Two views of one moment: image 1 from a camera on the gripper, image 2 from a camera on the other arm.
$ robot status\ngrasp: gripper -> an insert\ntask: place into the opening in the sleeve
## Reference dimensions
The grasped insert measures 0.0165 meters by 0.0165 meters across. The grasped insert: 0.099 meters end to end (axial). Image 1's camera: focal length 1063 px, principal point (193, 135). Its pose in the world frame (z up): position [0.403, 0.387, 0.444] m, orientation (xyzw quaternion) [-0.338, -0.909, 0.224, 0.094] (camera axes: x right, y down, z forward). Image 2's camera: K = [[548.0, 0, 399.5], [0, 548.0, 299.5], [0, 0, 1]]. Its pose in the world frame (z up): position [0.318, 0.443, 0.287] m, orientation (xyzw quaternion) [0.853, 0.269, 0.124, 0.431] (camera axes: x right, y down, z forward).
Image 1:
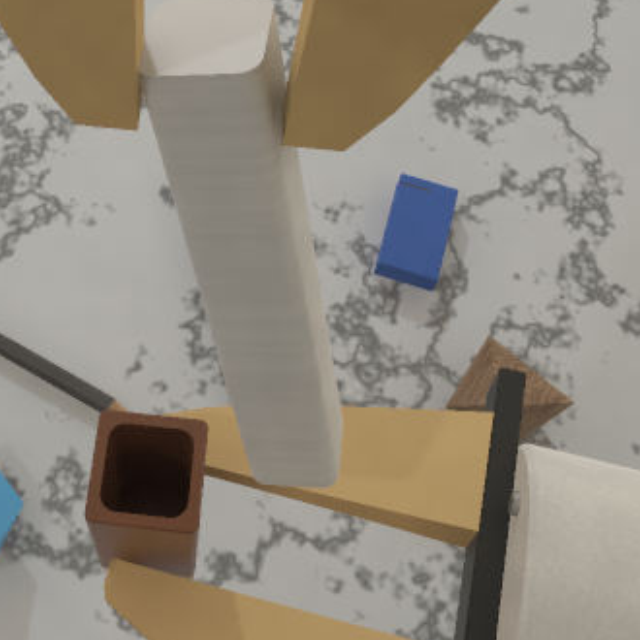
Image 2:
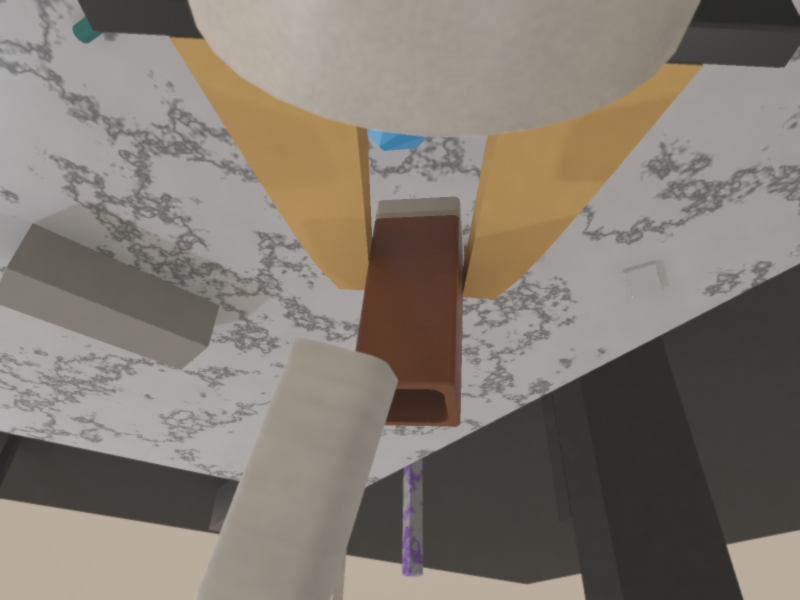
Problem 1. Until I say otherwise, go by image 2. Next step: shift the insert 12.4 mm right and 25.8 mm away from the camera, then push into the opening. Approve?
No. Tilt the insert's tail end 11° right and 16° towards the camera, pivoting on its tip. Turn it 3° counterclockwise, as seen from its tail end. Then make that move, and slide it straight in.
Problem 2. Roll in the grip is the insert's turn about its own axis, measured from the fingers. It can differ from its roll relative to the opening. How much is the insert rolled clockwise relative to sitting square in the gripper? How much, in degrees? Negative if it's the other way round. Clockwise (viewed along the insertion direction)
+5
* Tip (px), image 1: (297, 446)
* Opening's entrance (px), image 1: (147, 469)
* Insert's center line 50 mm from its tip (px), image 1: (259, 276)
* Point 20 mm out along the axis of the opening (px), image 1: (145, 439)
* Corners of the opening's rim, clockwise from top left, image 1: (110, 421), (195, 430), (186, 519), (97, 509)
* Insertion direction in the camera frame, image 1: [-0.01, 0.53, 0.85]
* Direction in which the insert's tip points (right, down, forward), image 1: [0.18, 0.73, 0.66]
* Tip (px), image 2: (348, 360)
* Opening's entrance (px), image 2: (407, 406)
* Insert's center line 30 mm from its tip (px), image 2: (285, 541)
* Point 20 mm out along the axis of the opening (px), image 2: (400, 501)
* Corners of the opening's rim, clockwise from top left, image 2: (362, 388), (443, 389), (449, 423), (376, 421)
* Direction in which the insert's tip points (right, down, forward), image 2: [0.29, -0.90, 0.32]
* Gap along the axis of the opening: 4.5 mm
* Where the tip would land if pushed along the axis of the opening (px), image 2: (351, 338)
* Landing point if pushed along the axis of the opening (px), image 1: (295, 452)
